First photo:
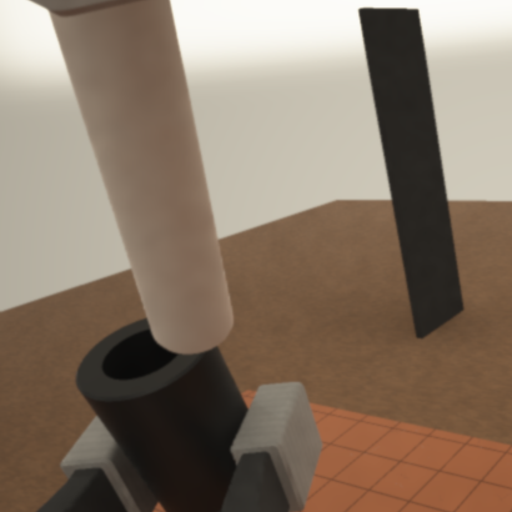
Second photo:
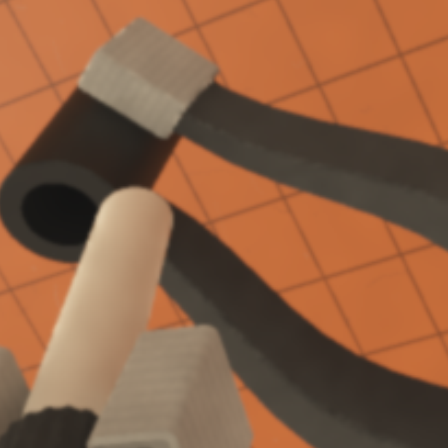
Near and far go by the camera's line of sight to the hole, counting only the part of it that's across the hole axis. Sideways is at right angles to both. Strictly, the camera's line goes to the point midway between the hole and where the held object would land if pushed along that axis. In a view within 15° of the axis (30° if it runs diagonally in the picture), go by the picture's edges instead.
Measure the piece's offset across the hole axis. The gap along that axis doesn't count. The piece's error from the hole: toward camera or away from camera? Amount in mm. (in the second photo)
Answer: Toward camera, 14 mm.
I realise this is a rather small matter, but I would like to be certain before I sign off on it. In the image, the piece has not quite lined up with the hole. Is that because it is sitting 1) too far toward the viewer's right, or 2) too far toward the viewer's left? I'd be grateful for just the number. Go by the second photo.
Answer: 1
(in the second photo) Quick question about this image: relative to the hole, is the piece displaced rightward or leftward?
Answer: It's displaced rightward.
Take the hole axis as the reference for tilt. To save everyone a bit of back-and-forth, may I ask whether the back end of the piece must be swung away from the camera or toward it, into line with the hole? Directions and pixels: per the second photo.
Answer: Away
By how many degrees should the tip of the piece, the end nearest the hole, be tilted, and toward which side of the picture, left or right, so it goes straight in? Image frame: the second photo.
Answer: 5° to the right
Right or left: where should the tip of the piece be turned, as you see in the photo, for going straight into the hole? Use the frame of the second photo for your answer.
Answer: right
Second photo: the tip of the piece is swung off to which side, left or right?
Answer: left
